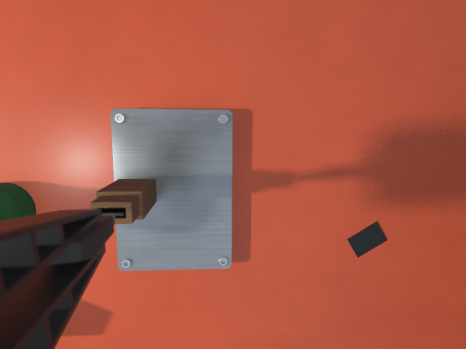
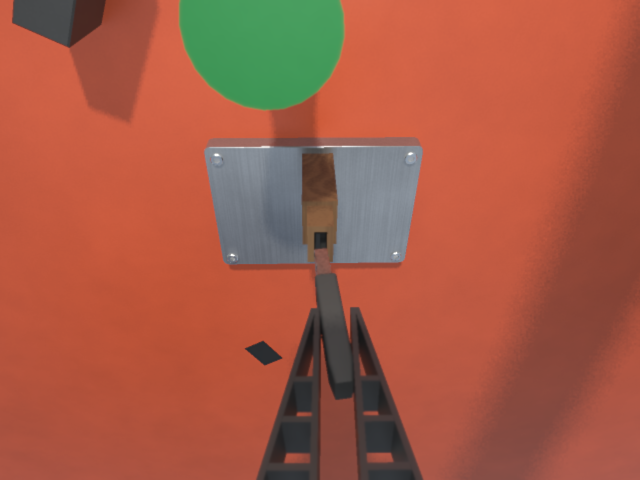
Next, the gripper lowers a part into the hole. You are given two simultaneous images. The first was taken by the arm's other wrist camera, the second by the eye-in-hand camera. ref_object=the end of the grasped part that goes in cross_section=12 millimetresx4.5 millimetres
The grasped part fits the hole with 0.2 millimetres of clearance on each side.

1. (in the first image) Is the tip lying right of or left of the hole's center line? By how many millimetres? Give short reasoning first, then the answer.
Tip at (99, 220), hole at (111, 213)
Gap along the axis ≈ 10.2 mm
Pushed straight in, it lands at (107, 213)
Its miss has a component of 3.9 px left
Scale that way ≈ 2.36 px/mm
Offset = 3.9 / 2.36 = 1.7 mm
=> left, 1.7 mm
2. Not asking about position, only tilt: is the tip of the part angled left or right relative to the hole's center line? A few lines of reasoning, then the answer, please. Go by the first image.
Tip at (99, 220)
30 mm back along its center line: (78, 237)
If it were straight, that would be at (66, 247)
The difference has a component of 12.3 px right
At about 3.31 px/mm, that's 12.3 / 3.31 = 3.7 mm
Its rear end leans asin(3.7 / 30) = 7° that way, so its tip points left
=> left
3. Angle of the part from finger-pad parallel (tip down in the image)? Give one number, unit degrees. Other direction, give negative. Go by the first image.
8
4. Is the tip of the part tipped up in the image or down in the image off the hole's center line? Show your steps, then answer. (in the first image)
Tip at (99, 220)
30 mm back along its center line: (78, 237)
If it were straight, that would be at (66, 247)
The difference has a component of 9.8 px up in the image
At about 3.09 px/mm, that's 9.8 / 3.09 = 3.2 mm
Its rear end leans asin(3.2 / 30) = 6° that way, so its tip points down in the image
=> down
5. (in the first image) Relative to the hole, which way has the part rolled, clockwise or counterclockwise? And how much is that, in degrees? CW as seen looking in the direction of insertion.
counterclockwise, 2°
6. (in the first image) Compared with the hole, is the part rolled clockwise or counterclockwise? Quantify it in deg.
counterclockwise, 2°
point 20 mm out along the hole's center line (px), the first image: (95, 227)
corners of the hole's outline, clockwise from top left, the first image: (96, 207), (125, 207), (126, 218), (97, 218)
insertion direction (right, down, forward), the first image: [-0.06, -0.15, 0.99]
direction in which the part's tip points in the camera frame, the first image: [-0.19, -0.04, 0.98]
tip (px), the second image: (320, 259)
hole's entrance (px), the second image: (320, 244)
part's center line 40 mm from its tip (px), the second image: (339, 363)
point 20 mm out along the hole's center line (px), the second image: (322, 283)
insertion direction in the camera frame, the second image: [-0.03, -0.63, 0.77]
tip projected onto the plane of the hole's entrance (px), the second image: (320, 241)
